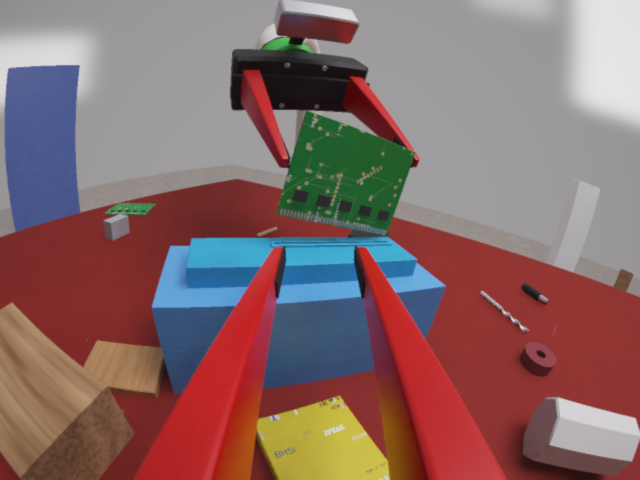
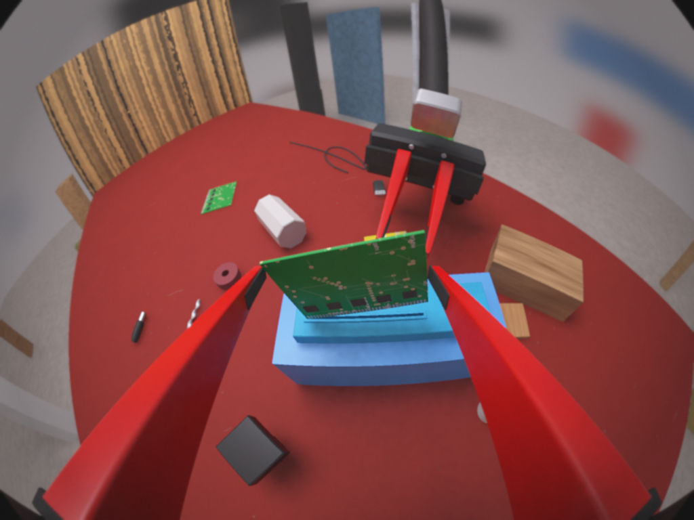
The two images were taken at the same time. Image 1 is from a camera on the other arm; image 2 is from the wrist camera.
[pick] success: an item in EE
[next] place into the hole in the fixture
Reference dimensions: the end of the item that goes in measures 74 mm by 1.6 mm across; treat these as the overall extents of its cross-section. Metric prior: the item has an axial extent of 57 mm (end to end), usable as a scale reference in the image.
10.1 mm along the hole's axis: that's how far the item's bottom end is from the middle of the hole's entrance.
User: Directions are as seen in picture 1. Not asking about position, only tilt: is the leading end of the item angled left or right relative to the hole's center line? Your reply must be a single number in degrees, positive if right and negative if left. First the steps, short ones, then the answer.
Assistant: Leading end at [336, 225]
50 mm back along its center line: [362, 144]
If it were straight, that would be at [349, 140]
The difference has a component of 14.3 px right
At about 1.8 px/mm, that's 14.3 / 1.8 = 7.9 mm
Its tail end leans asin(7.9 / 50) = 9° that way, so its leading end points left
Answer: -9
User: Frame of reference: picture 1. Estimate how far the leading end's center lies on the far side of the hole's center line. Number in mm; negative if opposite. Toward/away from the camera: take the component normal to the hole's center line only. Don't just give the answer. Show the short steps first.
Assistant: Picture 1: leading end at [336, 225], hole at [335, 242]
Picture 2: leading end at [365, 310], hole at [364, 316]
Let g be the gap along the axis, d the offset away from picture 1's camera, and s the offset to the right in picture 1
s ≈ -1.0 mm
In picture 1 it looks 9.7 mm out along the axis: 0.93 g + 0.37 d = 9.7
In picture 2 it looks 3.5 mm out along the axis: 0.45 g - 0.78 d + 0.42 s = 3.5
Solving: g = 10.1 mm, d = 0.8 mm
Answer: 0.8
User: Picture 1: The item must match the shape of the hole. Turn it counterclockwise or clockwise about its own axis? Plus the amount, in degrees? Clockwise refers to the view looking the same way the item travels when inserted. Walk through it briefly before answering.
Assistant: Across its leading end, its midline runs from [279, 214] to [383, 235]
Matched to the hole, that would run from [278, 214] to [384, 235]
So it's rolled about 1° counterclockwise
Answer: clockwise, 1°
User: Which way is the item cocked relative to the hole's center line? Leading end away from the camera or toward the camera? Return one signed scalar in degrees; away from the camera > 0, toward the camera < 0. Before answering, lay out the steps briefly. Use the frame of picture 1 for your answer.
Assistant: If it were straight, the item would be seen about 72° from end-on
It's seen about 77° from end-on
Its tail end leans 77 - 72 = 5° away from the camera, so its leading end points toward the camera
Answer: -5
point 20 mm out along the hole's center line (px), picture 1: [340, 210]
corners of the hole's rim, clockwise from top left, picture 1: [275, 242], [385, 241], [387, 242], [276, 243]
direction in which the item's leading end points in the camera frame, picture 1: [-0.29, 0.91, 0.29]
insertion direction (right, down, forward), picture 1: [-0.13, 0.92, 0.37]
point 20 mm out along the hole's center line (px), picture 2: [363, 300]
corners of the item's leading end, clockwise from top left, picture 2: [309, 316], [425, 300], [425, 302], [309, 319]
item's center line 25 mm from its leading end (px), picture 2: [354, 288]
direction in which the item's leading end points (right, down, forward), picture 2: [0.27, 0.61, 0.74]
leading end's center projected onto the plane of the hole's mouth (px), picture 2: [366, 318]
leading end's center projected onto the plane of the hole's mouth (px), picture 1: [333, 241]
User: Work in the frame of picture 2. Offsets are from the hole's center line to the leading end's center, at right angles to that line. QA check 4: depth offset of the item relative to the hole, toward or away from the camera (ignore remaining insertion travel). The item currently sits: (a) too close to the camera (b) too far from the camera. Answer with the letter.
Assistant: a
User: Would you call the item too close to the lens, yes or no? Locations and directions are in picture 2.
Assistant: Yes
